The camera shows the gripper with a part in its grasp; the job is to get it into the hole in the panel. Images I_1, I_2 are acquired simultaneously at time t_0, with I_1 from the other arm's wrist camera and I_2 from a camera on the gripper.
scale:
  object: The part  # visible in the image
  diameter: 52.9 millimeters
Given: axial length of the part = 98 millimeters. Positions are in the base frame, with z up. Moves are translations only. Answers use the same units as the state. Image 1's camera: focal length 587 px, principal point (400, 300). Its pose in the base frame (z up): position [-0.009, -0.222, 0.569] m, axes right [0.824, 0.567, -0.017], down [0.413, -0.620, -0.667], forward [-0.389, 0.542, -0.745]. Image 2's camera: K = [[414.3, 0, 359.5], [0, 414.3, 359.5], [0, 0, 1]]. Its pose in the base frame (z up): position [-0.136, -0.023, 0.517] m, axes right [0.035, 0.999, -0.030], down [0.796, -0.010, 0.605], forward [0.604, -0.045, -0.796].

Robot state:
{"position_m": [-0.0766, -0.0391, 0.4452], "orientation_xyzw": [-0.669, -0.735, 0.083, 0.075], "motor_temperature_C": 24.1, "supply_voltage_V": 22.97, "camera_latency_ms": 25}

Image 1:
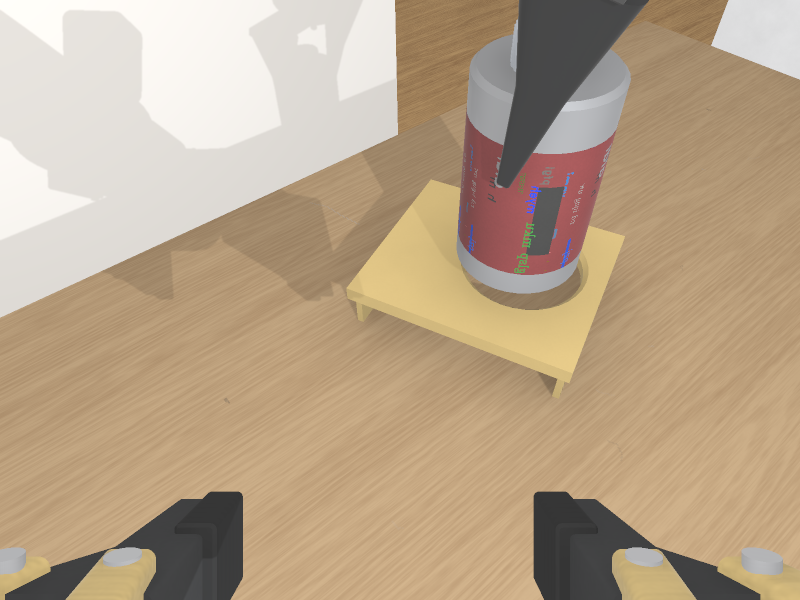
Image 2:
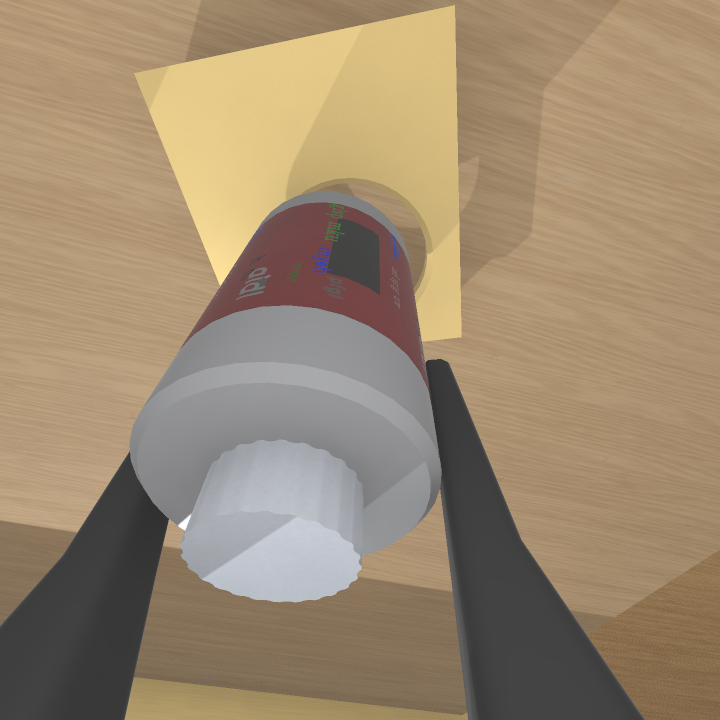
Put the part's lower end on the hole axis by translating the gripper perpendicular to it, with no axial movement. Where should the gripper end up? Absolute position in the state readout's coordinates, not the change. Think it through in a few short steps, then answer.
Now at [-0.0766, -0.0391, 0.4452]
Move by [0.0021, 0.0066, 0.0000]
x: -0.0766 + 0.0021 = -0.0745
y: -0.0391 + 0.0066 = -0.0325
z: 0.4452 + 0.0000 = 0.4452
So: [-0.0745, -0.0325, 0.4452]
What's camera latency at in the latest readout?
25 ms
